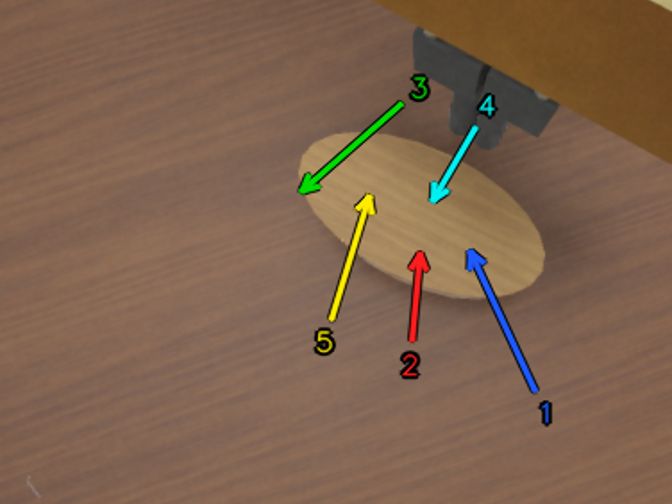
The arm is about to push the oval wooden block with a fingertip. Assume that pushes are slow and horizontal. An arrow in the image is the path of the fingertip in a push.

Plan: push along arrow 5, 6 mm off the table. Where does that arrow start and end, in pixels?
From (331, 318) to (369, 197)

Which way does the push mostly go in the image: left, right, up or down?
up

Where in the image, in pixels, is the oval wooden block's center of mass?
(420, 220)

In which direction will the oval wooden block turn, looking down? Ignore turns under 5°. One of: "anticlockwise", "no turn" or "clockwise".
clockwise
